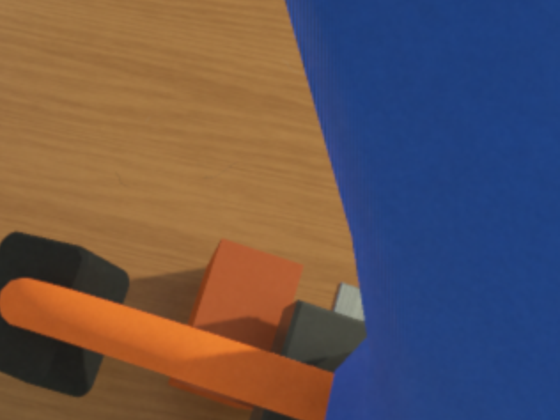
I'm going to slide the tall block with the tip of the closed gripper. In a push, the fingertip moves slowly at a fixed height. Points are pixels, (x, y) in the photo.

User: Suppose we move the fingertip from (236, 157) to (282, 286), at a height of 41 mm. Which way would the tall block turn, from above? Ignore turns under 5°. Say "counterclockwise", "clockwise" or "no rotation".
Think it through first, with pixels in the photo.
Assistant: In the photo, it goes mostly down.
The center of mass is at (229, 330). Projected to the push's height, it's at (233, 327).
The push's line passes right of the center of mass.
Pushing down, right of the center of mass, turns it clockwise.
Answer: clockwise
